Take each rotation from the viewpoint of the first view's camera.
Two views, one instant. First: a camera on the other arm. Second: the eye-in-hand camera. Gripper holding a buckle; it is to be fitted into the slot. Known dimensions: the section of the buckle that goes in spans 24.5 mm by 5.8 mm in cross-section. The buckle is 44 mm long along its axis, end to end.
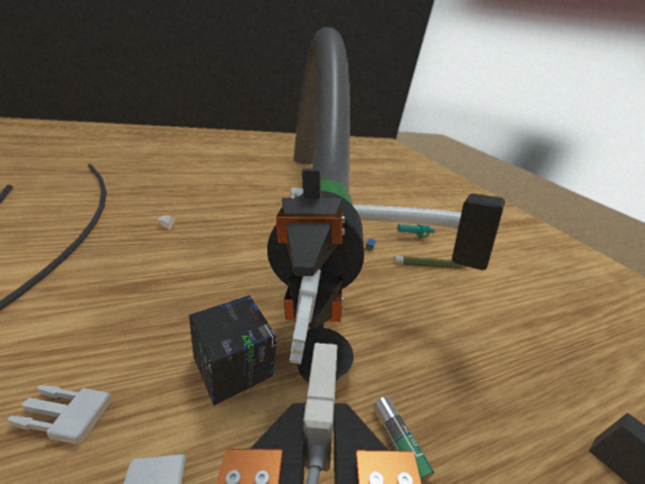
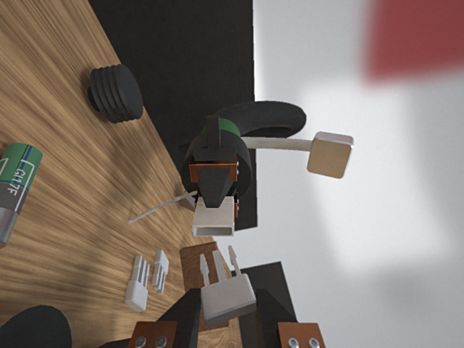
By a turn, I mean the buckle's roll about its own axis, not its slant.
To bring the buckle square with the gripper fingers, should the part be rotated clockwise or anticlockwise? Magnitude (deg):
11° anticlockwise
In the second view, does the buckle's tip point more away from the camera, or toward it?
Away
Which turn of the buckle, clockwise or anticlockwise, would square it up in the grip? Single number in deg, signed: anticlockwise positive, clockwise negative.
+11
